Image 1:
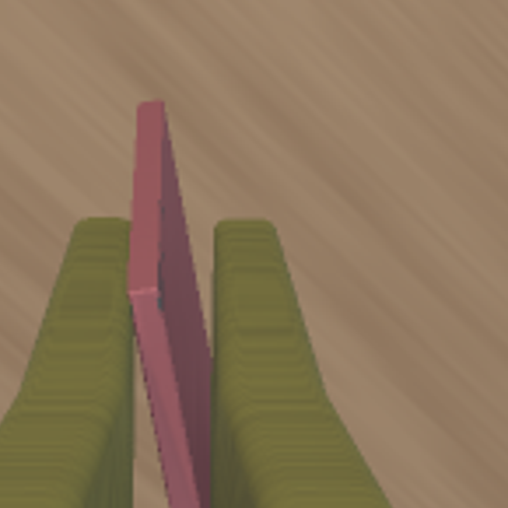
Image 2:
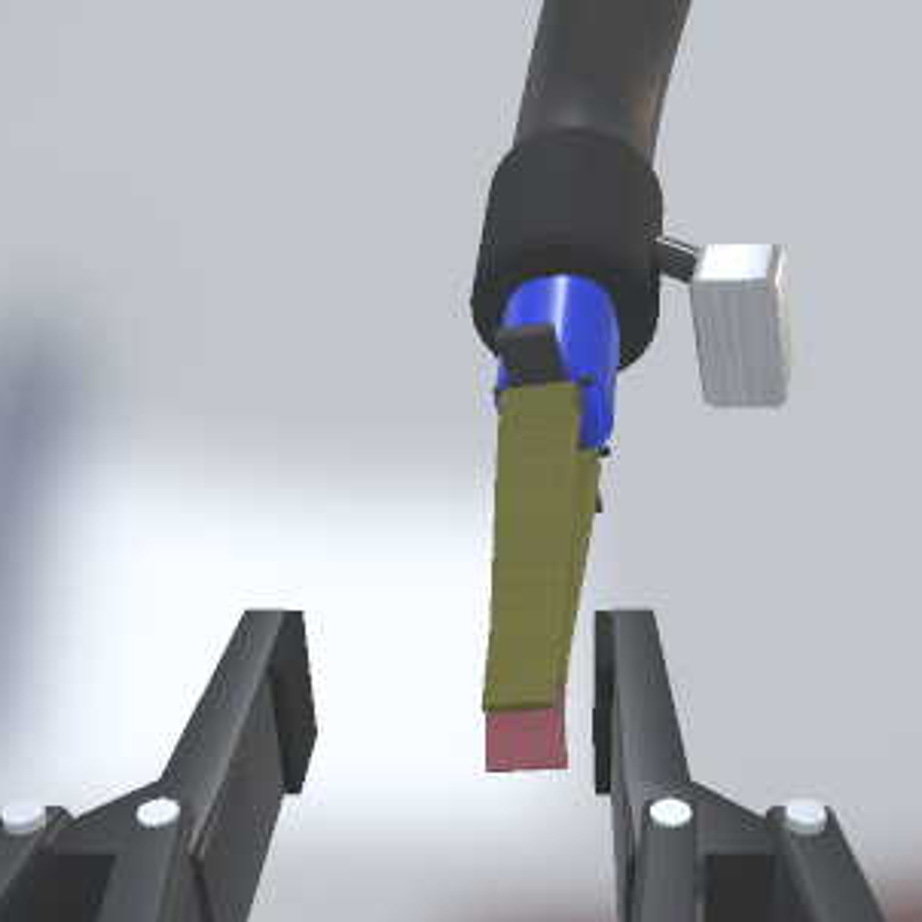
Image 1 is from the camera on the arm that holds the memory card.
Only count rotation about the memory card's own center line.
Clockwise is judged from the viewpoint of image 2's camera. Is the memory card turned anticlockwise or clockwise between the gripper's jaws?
Clockwise
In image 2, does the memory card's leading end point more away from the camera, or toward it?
Toward
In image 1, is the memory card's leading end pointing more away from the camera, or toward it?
Away
